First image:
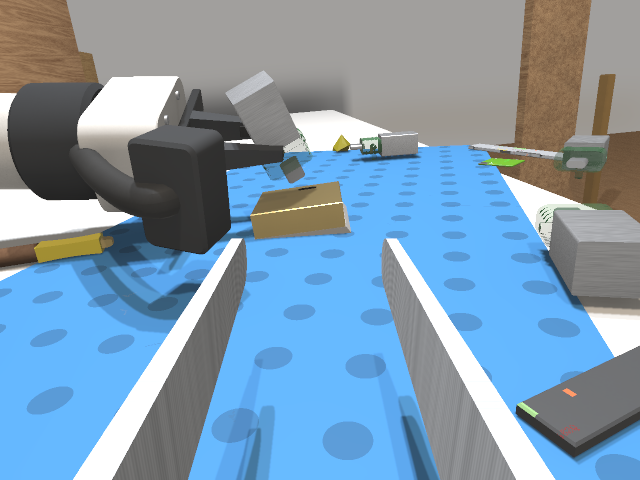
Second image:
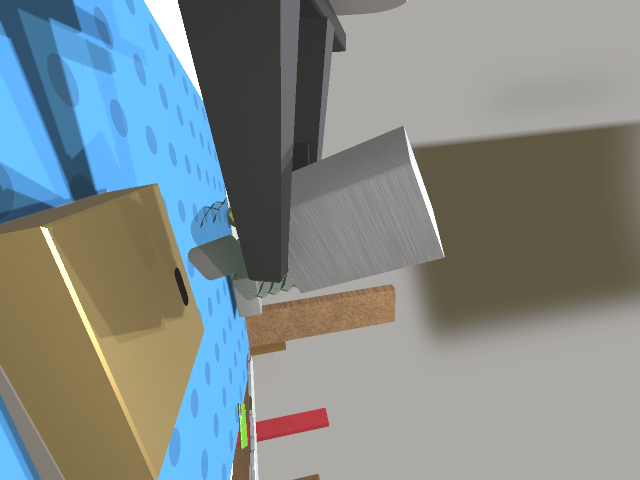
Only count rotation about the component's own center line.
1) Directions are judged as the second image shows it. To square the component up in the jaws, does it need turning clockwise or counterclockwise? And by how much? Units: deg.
17° clockwise

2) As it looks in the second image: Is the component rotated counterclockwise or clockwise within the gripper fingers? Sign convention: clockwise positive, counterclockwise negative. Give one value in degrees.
-17
